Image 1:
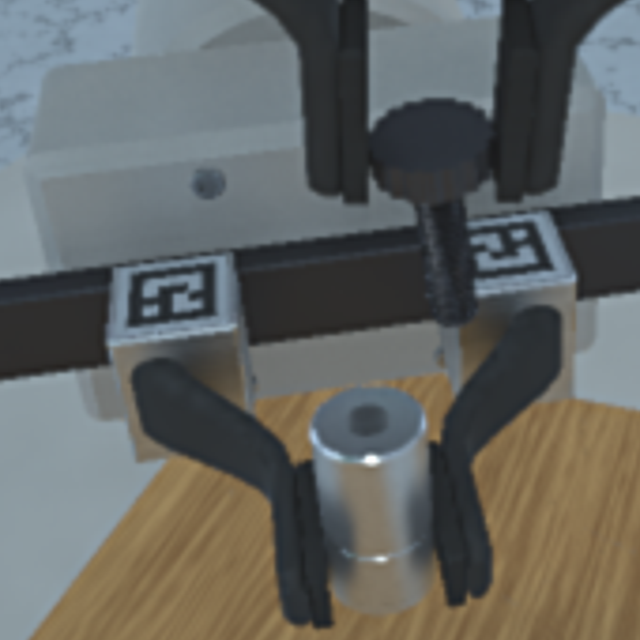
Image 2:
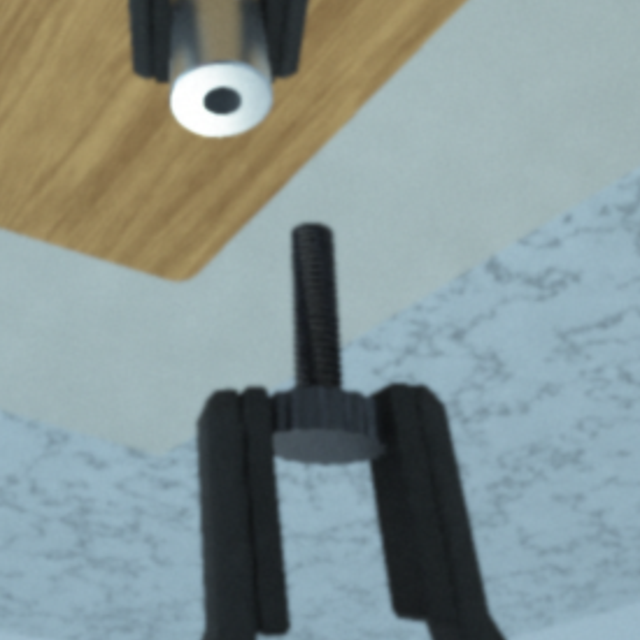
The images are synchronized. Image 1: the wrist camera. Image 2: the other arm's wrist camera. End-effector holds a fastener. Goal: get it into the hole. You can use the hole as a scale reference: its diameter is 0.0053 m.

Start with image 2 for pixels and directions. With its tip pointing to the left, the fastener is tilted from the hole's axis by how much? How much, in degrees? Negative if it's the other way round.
-6

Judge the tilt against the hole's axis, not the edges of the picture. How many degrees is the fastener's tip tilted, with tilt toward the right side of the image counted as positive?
6°

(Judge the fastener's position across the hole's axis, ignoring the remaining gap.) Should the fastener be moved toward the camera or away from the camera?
toward the camera

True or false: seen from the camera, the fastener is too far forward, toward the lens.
False

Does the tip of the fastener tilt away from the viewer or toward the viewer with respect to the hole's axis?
Toward

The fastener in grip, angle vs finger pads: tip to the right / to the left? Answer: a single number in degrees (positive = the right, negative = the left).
8
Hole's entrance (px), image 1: (367, 420)
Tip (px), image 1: (454, 311)
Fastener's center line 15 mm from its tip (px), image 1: (439, 199)
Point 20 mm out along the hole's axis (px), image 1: (352, 272)
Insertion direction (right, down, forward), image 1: [0.06, 0.88, 0.47]
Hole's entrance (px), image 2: (221, 101)
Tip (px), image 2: (312, 232)
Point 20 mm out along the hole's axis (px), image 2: (229, 229)
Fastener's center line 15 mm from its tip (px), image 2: (318, 364)
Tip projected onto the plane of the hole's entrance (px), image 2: (294, 128)
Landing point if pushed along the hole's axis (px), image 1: (461, 436)
